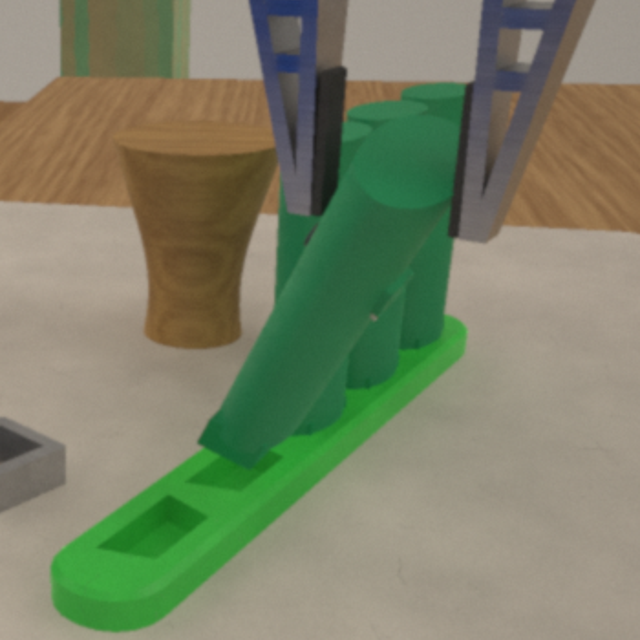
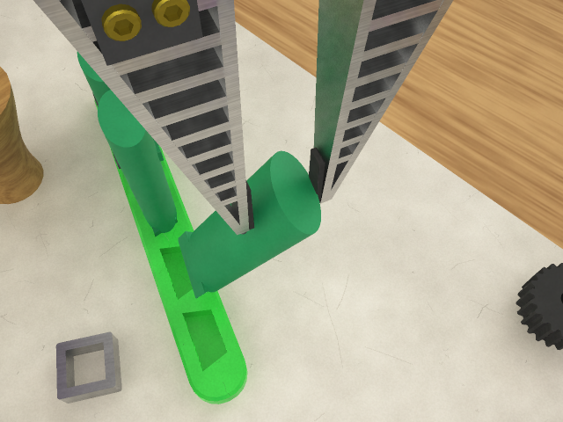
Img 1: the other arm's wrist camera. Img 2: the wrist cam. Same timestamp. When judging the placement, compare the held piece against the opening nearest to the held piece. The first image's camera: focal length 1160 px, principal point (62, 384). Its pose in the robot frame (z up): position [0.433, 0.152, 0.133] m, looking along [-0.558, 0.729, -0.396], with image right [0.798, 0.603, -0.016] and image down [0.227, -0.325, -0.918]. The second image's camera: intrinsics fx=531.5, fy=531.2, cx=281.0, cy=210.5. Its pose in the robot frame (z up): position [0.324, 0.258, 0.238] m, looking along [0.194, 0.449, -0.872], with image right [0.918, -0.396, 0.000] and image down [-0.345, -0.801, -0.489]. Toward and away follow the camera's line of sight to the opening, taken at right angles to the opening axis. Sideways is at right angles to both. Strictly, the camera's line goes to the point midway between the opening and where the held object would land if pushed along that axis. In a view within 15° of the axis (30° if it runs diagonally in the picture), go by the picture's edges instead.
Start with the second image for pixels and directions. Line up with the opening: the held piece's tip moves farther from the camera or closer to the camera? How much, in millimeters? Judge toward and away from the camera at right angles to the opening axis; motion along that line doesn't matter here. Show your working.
The second image: tip at (198, 266), opening at (181, 268)
The first image: tip at (252, 428), opening at (239, 466)
Let g be the gap along the axis, d the offset away from the second image's camera, and s the offset to the right in the second image
s ≈ 7.5 mm
In the second image it looks -2.0 mm out along the axis: 0.43 g + 0.9 d - 0.03 s = -2.0
In the first image it looks 8.4 mm out along the axis: 0.89 g + 0.41 d - 0.21 s = 8.4
Solving: g = 15.5 mm, d = -9.4 mm
Answer: Farther, 9.4 mm
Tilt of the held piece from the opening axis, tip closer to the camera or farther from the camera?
Farther
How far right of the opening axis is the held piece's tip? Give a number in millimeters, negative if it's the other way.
7.5
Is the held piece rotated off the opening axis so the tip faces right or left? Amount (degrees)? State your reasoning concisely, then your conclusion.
Tip at (198, 266)
50 mm back along its center line: (254, 223)
If it were straight, that would be at (179, 210)
The difference has a component of 65.5 px right
At about 2.79 px/mm, that's 65.5 / 2.79 = 23.5 mm
Its top leans asin(23.5 / 50) = 28° that way, so its tip points left
Answer: Left, 28°
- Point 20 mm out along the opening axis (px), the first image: (243, 387)
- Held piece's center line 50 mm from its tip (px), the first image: (346, 273)
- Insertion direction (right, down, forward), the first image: [0.02, 0.92, 0.40]
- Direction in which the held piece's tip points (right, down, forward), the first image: [-0.22, 0.60, 0.77]
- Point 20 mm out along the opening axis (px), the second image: (173, 250)
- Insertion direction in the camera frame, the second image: [0.00, 0.49, 0.87]
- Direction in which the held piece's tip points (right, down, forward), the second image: [-0.53, 0.39, 0.76]
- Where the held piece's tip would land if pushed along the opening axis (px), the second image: (202, 279)
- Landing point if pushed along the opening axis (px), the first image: (248, 491)
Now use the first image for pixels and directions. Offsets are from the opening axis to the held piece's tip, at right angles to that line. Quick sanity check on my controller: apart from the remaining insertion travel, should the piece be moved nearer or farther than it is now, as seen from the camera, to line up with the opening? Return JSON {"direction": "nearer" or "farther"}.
{"direction": "farther"}
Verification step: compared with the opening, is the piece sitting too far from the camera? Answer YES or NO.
NO
